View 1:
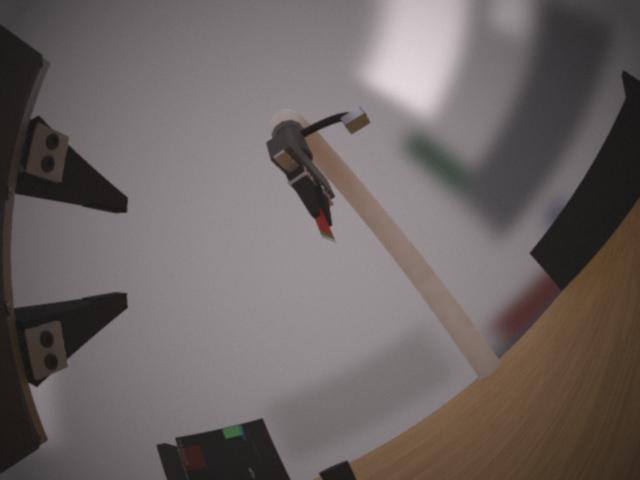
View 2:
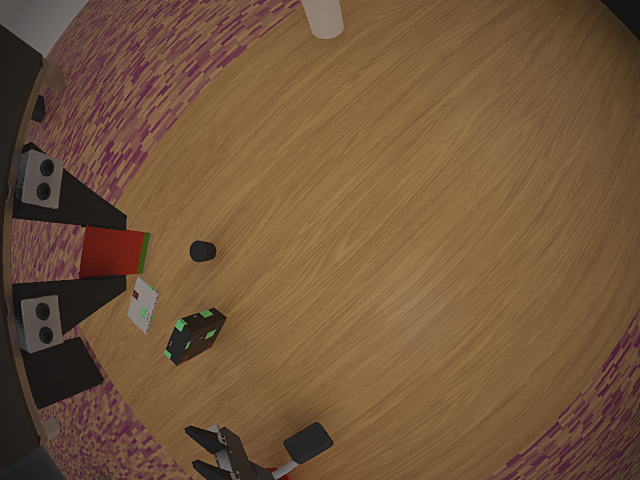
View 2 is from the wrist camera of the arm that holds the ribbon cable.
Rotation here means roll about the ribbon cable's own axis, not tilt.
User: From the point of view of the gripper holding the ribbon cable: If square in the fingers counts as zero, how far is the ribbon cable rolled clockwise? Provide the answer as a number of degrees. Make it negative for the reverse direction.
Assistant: 14
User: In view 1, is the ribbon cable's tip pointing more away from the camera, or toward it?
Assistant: toward
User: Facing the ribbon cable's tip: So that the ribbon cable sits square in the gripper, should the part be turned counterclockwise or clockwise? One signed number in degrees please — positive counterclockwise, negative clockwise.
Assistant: -14
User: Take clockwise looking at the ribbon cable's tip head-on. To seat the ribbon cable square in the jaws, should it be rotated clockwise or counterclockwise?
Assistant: clockwise
